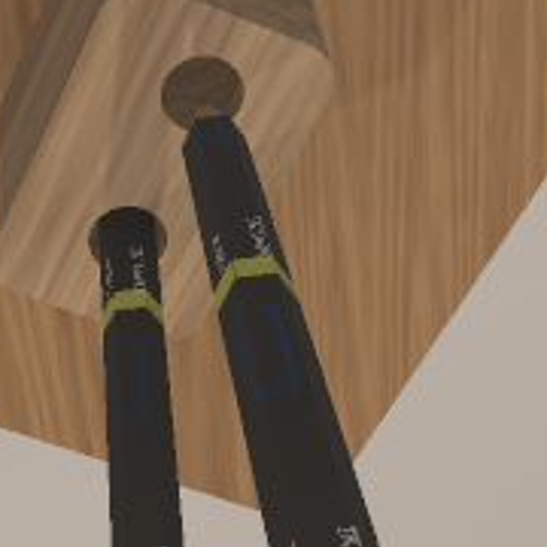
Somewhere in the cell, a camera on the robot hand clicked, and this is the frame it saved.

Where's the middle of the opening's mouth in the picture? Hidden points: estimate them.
(202, 94)
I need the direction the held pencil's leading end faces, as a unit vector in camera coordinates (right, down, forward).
[0.00, -0.49, 0.87]
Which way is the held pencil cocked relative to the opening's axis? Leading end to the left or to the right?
Left
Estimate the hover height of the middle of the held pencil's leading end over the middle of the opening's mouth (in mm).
1
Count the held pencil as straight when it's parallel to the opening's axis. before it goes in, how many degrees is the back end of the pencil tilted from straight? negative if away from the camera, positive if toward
+9°
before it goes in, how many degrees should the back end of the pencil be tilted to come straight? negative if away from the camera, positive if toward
-9°
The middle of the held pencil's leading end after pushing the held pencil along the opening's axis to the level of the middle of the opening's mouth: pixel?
(202, 99)
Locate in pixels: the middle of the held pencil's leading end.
(203, 103)
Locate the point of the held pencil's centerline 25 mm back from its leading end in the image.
(220, 168)
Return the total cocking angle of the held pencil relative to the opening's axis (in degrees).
9
